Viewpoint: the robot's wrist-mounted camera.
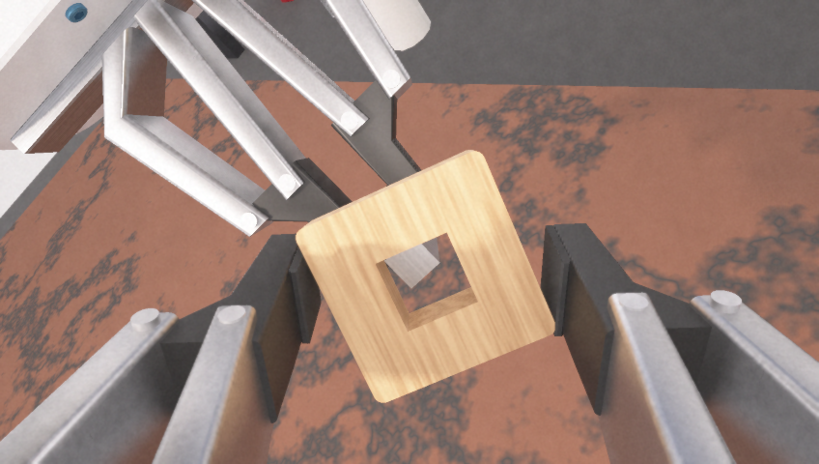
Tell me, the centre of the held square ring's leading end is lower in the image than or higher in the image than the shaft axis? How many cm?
Lower, 0.1 cm
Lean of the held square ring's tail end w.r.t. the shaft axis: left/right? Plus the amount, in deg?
0°
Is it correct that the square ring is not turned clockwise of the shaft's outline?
No
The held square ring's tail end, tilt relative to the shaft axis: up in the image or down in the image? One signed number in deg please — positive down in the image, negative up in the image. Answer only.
0
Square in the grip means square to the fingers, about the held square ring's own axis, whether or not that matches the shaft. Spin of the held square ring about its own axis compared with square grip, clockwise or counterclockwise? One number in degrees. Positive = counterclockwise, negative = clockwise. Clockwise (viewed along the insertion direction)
+22
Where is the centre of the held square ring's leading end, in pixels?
(426, 268)
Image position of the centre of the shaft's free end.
(412, 262)
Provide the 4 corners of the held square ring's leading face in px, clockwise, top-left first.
(304, 223), (474, 146), (546, 313), (382, 381)
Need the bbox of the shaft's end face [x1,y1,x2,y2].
[384, 234, 439, 288]
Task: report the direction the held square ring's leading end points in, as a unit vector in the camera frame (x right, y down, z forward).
[0.03, -0.18, 0.98]
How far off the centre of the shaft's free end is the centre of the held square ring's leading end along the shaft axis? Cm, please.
Unclear from nearly end-on: roughly 0 to 0.9 cm. A look from the side would settle it.
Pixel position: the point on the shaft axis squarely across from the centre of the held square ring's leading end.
(411, 266)
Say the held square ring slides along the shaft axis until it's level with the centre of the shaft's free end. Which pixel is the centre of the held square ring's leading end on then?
(426, 264)
